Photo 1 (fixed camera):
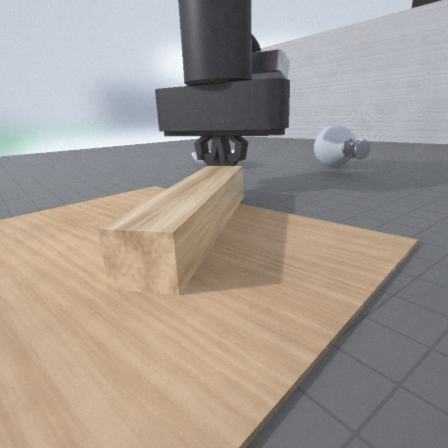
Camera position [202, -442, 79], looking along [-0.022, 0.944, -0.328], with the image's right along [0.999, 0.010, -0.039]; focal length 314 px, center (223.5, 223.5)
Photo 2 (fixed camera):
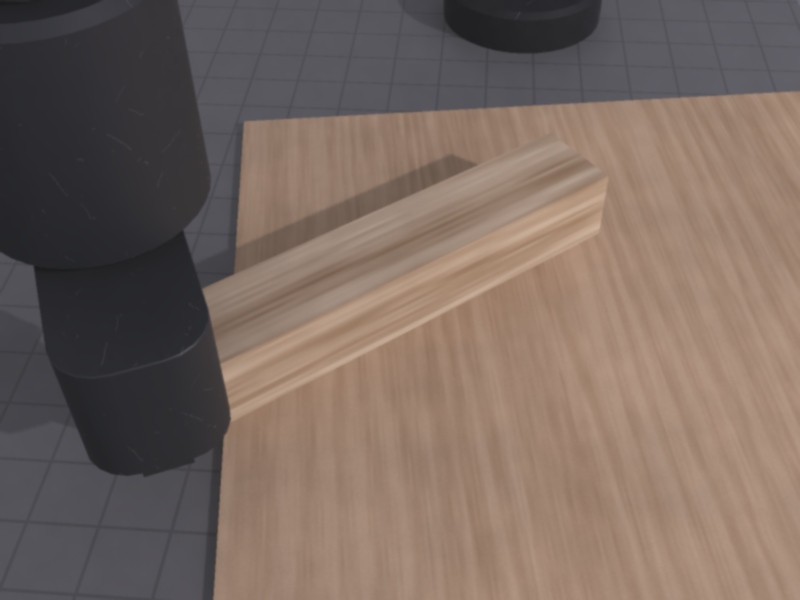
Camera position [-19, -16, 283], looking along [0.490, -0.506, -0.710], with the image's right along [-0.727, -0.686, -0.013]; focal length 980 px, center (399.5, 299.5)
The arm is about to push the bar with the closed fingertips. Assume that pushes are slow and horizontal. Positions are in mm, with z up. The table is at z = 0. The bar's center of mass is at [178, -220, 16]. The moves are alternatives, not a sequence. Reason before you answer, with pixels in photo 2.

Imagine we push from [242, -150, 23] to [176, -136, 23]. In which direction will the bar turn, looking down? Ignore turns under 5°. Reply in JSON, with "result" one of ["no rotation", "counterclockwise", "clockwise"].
Center of mass: [400, 266]
Path: [156, 267] to [238, 376]
Looking along the push, its line passes 82 mm right of the center of mass.
Pushing on the right turns it counterclockwise.
Answer: {"result": "counterclockwise"}

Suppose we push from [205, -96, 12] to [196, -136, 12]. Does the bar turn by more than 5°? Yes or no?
Center of mass: [400, 266]
Path: [103, 417] to [208, 367]
Looking along the push, its line passes 1 mm right of the center of mass.
That leaves almost no lever to turn it.
Answer: No
